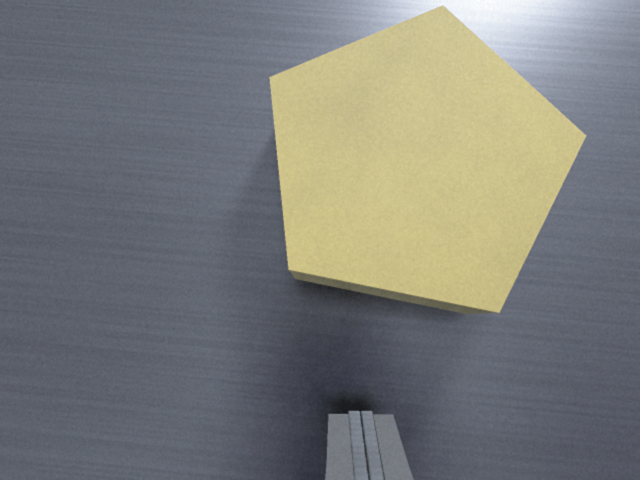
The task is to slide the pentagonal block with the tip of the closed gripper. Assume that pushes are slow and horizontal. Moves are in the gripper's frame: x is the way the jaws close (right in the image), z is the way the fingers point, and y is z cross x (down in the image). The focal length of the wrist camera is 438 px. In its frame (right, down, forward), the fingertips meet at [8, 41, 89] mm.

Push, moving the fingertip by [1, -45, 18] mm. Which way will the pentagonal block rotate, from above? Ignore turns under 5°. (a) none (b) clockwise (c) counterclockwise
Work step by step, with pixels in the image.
The push goes from [359, 438] to [360, 206].
In the image, it goes mostly up.
The center of mass is at [407, 170].
The push's line passes left of the center of mass.
Pushing up, left of the center of mass, turns it clockwise.
Answer: b
